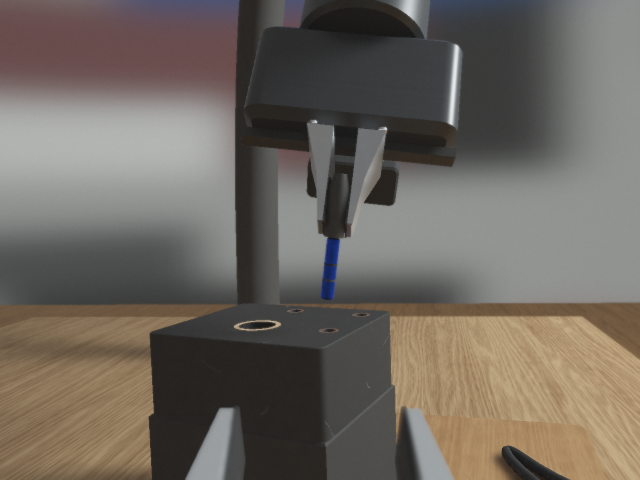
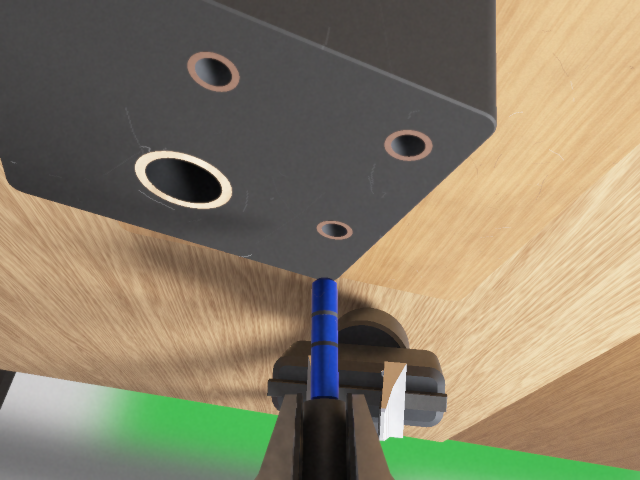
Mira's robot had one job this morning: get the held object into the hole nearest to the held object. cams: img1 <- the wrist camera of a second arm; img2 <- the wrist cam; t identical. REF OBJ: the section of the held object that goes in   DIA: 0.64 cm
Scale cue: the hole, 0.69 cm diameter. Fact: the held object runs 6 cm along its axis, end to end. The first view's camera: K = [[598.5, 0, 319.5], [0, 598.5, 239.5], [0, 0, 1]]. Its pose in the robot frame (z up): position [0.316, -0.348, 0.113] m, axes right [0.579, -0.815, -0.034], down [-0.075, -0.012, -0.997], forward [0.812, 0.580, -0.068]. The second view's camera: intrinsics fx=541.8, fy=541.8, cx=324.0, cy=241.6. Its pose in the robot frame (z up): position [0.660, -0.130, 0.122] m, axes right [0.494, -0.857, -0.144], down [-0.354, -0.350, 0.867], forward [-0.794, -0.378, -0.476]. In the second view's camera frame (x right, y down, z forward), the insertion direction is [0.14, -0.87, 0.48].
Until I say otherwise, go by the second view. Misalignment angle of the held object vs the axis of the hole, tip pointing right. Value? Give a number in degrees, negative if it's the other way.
-8

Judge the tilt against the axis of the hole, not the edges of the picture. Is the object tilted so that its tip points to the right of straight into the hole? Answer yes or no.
no

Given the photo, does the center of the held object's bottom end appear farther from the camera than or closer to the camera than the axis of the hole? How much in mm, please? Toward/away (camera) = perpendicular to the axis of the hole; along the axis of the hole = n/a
0 mm

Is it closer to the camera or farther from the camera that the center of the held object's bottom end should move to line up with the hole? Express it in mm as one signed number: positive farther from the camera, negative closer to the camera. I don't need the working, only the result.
0

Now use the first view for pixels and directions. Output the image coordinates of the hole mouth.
[328, 330]

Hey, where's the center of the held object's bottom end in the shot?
[326, 299]

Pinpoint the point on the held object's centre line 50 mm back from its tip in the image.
[338, 195]

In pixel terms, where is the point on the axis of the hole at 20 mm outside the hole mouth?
[327, 289]

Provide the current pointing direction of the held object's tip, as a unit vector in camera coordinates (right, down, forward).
[-0.11, 0.99, 0.09]

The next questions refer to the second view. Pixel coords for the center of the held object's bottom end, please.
[324, 281]

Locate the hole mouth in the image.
[334, 230]

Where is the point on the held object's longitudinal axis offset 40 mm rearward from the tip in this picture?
[324, 450]

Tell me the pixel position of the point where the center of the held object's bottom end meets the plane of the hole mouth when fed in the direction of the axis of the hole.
[332, 229]

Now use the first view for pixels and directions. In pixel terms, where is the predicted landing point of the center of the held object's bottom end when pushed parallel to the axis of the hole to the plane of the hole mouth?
[327, 330]

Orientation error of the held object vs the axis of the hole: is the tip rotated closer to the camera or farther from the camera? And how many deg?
farther, 1 degree

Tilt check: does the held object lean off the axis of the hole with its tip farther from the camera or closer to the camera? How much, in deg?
farther, 1 degree
